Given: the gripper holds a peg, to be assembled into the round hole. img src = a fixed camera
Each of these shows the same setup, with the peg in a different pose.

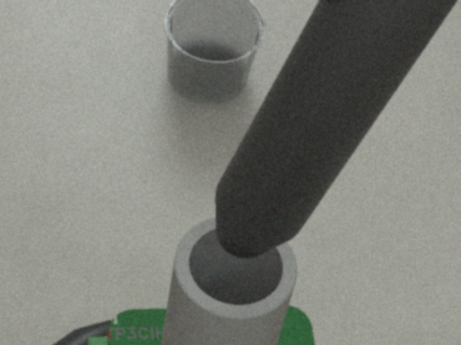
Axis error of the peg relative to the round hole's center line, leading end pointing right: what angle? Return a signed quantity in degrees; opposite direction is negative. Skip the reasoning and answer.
-12
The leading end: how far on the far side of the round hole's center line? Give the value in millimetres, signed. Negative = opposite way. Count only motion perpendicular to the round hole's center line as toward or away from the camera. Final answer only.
2
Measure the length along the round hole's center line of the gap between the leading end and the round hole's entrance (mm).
9

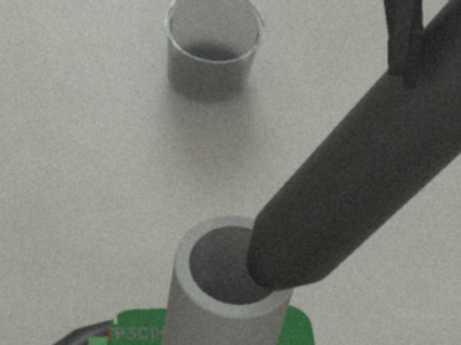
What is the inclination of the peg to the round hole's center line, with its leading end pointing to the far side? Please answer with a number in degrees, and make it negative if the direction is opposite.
0
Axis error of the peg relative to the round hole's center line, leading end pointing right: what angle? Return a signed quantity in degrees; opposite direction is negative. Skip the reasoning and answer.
-18
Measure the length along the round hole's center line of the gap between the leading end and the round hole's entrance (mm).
2

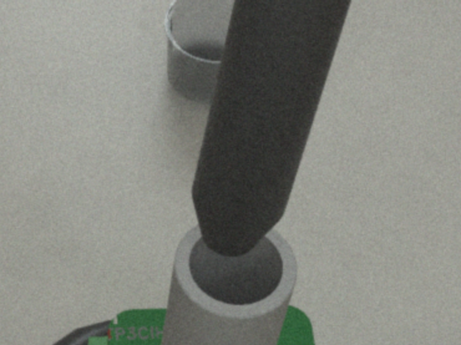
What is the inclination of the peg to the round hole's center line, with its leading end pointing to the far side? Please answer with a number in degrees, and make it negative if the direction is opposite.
-8
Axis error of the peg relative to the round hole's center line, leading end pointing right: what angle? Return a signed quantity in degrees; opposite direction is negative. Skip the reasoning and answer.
-2
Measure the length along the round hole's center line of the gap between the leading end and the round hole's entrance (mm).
12

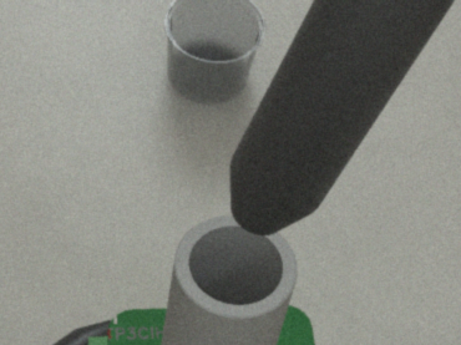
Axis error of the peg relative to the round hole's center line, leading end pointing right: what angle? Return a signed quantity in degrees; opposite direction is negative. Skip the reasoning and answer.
-11
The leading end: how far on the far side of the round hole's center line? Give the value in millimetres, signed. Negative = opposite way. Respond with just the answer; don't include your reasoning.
-2
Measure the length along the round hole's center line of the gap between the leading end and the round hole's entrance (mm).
26

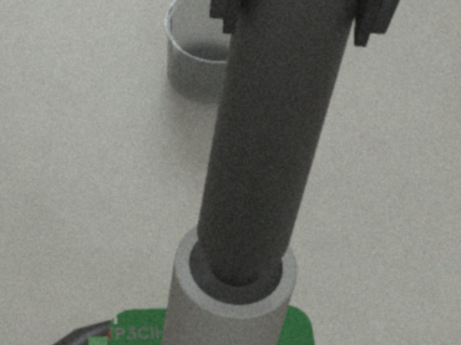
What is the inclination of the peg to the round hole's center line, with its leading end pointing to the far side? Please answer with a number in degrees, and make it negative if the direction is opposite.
0
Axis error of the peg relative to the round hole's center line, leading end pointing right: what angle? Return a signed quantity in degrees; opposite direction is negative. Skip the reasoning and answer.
0
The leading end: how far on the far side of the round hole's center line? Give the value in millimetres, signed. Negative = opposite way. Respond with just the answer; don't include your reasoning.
0
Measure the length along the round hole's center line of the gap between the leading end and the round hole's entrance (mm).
1

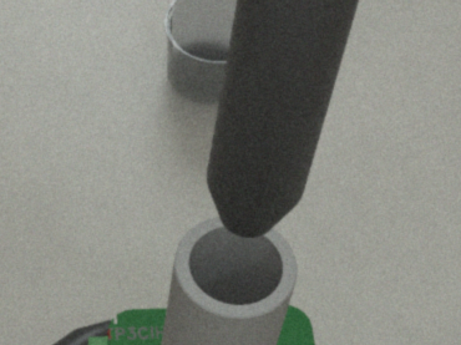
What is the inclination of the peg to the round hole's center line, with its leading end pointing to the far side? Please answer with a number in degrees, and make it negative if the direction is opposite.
0
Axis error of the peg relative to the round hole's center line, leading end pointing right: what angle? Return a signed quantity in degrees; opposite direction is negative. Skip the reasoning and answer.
0
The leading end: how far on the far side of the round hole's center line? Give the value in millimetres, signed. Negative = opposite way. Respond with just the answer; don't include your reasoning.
0
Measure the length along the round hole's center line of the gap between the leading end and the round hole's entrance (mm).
21
